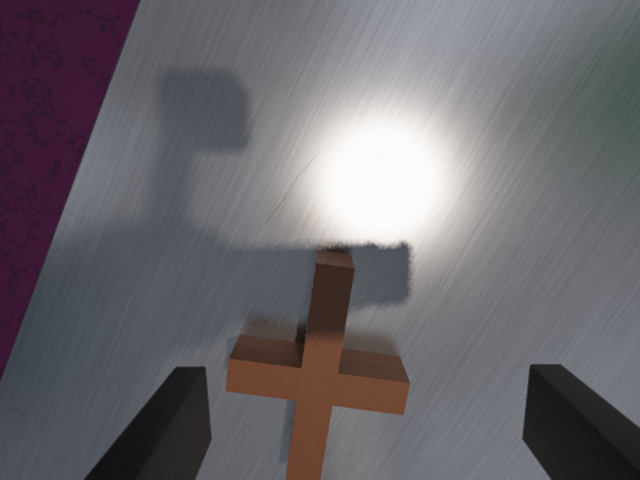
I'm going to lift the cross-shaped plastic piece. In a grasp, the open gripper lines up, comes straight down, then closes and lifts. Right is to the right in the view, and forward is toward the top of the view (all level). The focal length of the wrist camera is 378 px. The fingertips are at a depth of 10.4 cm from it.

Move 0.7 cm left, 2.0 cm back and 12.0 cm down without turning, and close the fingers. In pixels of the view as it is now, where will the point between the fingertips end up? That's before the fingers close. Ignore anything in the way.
[332, 307]

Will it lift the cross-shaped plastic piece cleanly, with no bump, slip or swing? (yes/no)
yes
